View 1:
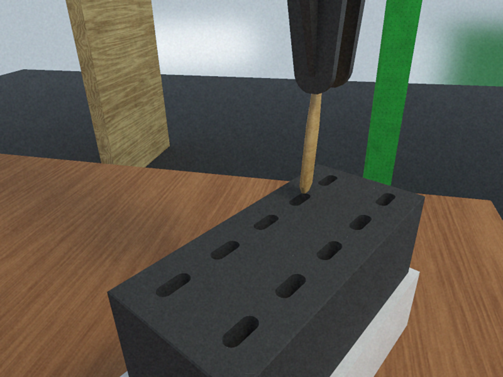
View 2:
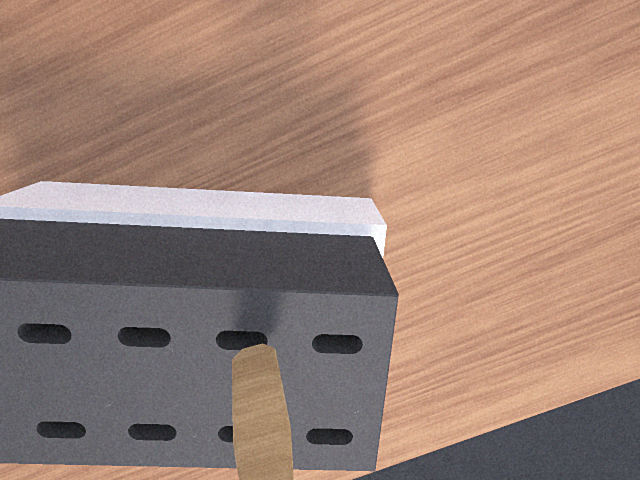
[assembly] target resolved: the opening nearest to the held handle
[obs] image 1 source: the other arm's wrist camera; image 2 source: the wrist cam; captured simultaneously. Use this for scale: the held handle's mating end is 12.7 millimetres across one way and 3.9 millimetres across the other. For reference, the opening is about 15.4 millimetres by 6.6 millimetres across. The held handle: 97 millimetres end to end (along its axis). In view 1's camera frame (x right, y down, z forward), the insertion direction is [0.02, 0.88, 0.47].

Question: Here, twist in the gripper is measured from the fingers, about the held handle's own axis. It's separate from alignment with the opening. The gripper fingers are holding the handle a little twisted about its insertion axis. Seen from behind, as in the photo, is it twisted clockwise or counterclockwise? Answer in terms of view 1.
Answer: Counterclockwise

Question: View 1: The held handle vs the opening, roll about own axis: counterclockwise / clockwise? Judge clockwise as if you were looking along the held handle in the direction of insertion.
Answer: counterclockwise

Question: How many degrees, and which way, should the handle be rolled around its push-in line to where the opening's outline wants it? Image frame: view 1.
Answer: 14° clockwise.

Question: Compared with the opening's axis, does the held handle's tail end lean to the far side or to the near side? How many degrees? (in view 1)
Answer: far side, 9 deg

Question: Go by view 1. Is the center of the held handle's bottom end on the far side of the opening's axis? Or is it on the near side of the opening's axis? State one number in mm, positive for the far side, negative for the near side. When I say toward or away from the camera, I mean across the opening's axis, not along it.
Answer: 2.9
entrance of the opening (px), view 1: x=299, y=199
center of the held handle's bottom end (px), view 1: x=305, y=191
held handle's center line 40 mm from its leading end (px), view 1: x=313, y=116
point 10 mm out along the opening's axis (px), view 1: x=300, y=182
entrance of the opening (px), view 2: x=241, y=340
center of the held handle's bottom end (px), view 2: x=253, y=349
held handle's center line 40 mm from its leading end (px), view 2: x=264, y=452
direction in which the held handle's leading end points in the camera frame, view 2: [-0.20, -0.30, 0.93]
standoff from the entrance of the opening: 3.5 mm
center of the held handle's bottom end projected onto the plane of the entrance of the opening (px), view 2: x=254, y=343
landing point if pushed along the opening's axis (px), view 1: x=304, y=197

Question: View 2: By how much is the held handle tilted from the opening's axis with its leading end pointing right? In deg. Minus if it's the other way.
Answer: -9

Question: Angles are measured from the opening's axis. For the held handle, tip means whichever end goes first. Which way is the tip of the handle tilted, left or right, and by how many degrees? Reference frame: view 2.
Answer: Left, 9 degrees
